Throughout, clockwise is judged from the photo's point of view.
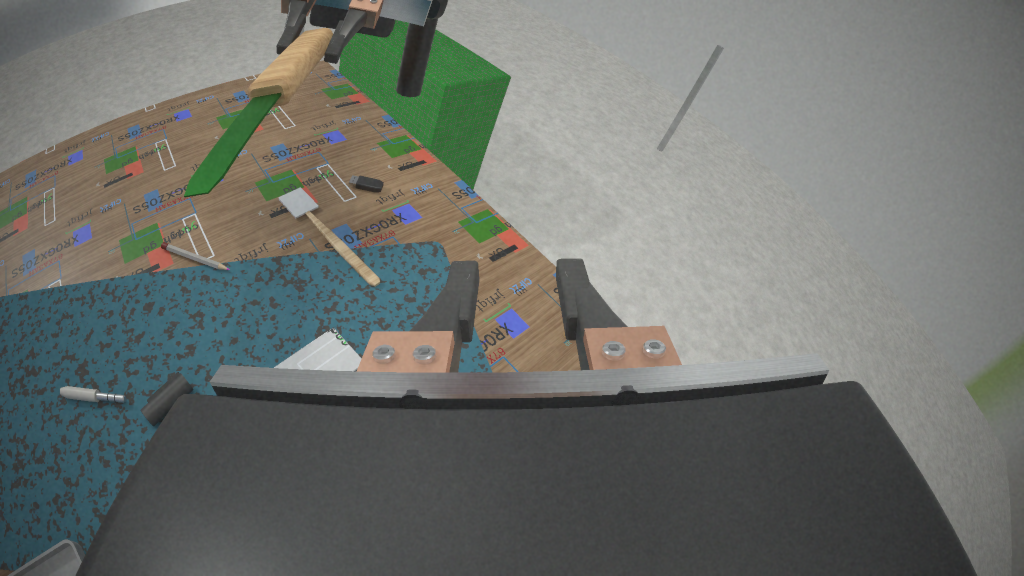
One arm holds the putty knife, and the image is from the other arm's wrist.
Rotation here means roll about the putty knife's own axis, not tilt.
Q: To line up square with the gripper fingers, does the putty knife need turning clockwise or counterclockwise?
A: clockwise
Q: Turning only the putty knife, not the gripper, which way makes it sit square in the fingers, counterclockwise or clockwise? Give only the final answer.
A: clockwise
